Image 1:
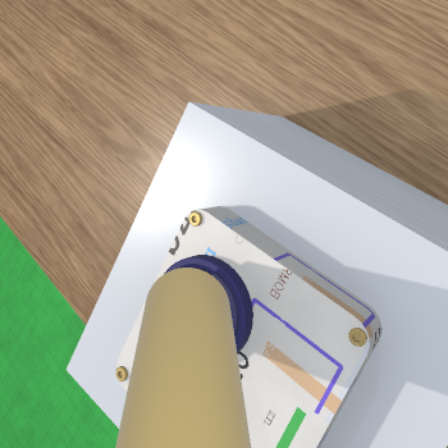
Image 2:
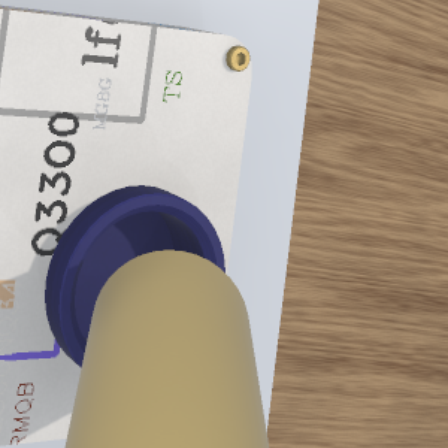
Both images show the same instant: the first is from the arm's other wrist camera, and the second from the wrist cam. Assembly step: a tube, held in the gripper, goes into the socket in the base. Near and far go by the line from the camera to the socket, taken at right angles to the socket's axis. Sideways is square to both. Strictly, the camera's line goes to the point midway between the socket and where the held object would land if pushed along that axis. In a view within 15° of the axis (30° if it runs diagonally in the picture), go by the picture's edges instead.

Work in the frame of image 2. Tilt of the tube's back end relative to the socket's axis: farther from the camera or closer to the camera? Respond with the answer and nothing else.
Closer
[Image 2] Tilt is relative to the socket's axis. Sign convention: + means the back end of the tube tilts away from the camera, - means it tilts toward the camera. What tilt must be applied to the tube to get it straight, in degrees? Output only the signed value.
+25
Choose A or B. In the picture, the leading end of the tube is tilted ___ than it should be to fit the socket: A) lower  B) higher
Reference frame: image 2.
B
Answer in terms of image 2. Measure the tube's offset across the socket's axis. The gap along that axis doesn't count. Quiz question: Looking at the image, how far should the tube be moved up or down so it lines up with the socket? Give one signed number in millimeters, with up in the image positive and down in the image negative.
+3.9 mm
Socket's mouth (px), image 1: [197, 311]
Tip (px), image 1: [187, 309]
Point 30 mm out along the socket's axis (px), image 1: [157, 330]
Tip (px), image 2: [170, 328]
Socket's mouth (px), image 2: [146, 290]
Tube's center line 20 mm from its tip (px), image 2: [169, 372]
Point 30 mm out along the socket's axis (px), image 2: [219, 338]
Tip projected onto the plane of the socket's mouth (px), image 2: [143, 309]
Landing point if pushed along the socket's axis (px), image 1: [202, 303]
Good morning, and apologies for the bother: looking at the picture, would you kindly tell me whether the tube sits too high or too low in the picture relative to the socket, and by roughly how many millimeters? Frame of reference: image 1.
Too high, by 2.2 mm
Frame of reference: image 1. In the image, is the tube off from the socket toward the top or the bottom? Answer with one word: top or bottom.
top
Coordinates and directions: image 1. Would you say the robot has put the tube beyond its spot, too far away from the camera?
No
